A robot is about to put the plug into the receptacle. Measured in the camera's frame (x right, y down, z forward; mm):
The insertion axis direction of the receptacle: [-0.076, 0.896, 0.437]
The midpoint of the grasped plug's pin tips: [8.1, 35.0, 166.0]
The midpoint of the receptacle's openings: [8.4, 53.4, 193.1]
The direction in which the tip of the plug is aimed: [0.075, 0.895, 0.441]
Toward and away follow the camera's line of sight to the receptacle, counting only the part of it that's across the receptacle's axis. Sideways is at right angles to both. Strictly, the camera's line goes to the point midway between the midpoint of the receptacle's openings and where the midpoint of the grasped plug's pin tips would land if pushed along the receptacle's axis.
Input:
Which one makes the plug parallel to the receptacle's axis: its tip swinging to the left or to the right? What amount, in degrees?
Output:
Left, 9°
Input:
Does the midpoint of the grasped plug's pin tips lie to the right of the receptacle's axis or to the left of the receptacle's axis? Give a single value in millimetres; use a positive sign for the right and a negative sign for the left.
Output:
-0.4
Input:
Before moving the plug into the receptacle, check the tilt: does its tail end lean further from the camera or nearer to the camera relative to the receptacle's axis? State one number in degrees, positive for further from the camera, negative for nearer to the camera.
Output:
-1
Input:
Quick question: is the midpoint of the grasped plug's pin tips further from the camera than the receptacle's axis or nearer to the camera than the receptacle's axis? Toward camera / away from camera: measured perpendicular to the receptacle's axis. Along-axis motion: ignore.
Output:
Nearer
